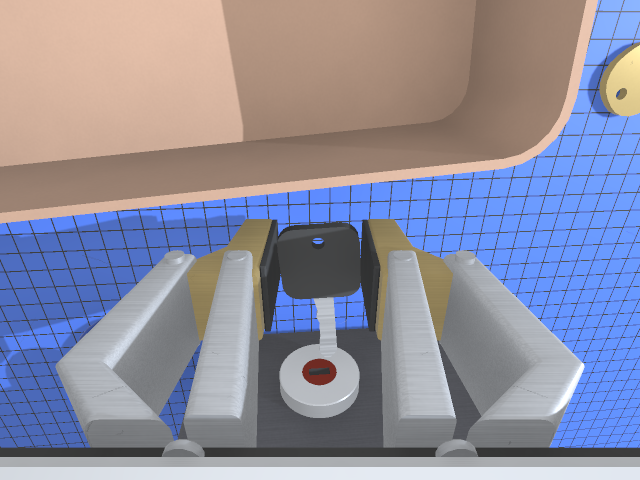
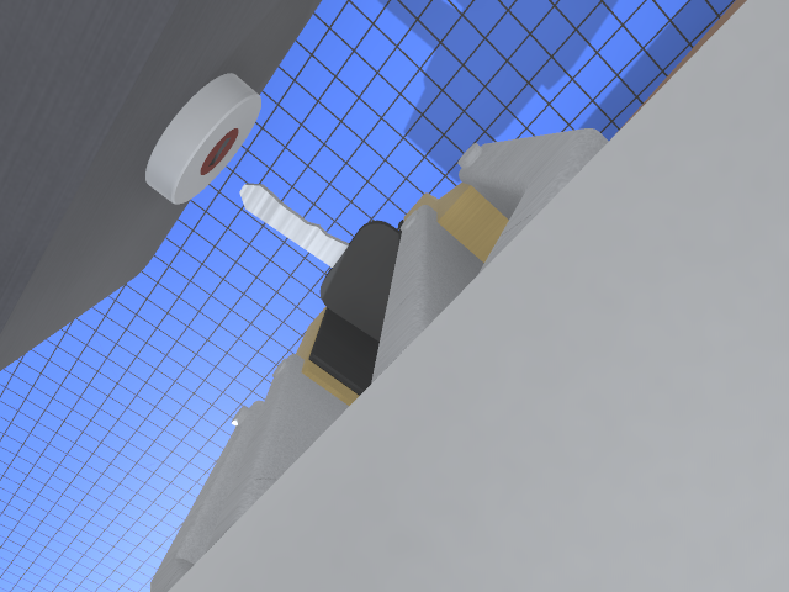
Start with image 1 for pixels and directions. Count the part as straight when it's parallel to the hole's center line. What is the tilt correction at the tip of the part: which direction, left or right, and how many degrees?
Left, 4°

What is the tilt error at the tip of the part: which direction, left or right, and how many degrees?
Right, 4°

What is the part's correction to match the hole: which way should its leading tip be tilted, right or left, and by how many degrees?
Left, 4 degrees

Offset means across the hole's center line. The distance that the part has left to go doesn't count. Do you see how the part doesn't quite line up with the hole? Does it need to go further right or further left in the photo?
It needs to go further left.

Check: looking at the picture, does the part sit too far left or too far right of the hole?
Too far right

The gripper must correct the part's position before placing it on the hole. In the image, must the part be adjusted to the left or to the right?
To the left
